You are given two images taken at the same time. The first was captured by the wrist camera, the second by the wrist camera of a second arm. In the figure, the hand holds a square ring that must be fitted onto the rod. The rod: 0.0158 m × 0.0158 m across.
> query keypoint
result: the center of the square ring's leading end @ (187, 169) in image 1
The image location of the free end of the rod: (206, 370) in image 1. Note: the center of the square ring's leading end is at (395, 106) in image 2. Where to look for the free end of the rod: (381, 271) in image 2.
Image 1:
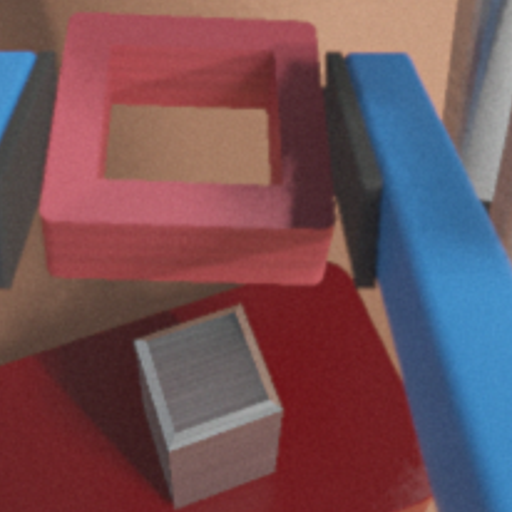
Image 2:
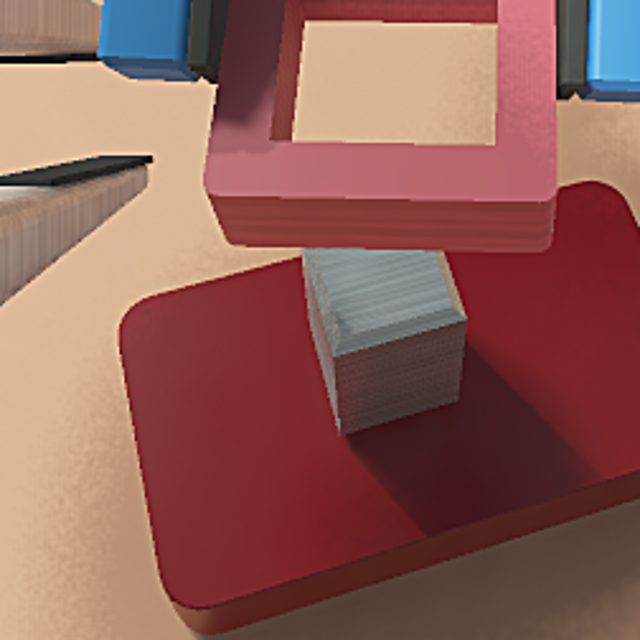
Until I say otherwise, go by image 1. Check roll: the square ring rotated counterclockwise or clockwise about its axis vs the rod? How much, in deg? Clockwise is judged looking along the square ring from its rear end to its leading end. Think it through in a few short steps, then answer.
Across its leading end, its midline runs from (60, 165) to (313, 174)
Matched to the rod, that would run from (63, 201) to (303, 140)
So it's rolled about 20° clockwise
Final answer: 20 deg clockwise
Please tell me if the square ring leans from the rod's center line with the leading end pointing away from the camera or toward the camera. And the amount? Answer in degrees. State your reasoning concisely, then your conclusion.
If it were straight, the square ring would be seen about 33° from end-on
It's seen about 37° from end-on
Its rear end leans 37 - 33 = 4° away from the camera, so its leading end points toward the camera
Final answer: 4 deg toward
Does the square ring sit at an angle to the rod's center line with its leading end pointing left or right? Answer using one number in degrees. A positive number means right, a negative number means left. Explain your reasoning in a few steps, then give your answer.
Leading end at (187, 169)
10 mm back along its center line: (191, 109)
If it were straight, that would be at (185, 114)
The difference has a component of 6.0 px right
At about 9.95 px/mm, that's 6.0 / 9.95 = 0.6 mm
Its rear end leans asin(0.6 / 10) = 3° that way, so its leading end points left
Final answer: -3
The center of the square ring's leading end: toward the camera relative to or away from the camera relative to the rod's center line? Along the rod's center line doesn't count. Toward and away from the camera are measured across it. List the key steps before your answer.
Image 1: leading end at (187, 169), rod at (206, 370)
Image 2: leading end at (395, 106), rod at (381, 271)
Let g be the gap along the axis, d the offset away from image 1's camera, and s the offset to the right in image 1
s ≈ -1.6 mm
In image 1 it looks 20.2 mm out along the axis: 0.38 g + 0.93 d + 0.01 s = 20.2
In image 2 it looks 14.2 mm out along the axis: 0.44 g - 0.89 d + 0.03 s = 14.2
Solving: g = 41.8 mm, d = 4.7 mm
Final answer: away
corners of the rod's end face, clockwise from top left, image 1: (146, 341), (235, 311), (269, 399), (175, 433)
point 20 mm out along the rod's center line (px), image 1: (205, 303)
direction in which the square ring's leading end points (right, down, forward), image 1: [-0.06, 0.73, 0.69]
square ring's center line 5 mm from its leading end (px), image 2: (392, 77)
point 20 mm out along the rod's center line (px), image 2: (380, 183)
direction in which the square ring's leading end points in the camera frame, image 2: [0.03, 0.54, 0.84]
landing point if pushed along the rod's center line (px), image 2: (394, 310)
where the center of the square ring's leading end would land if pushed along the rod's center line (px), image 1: (194, 336)
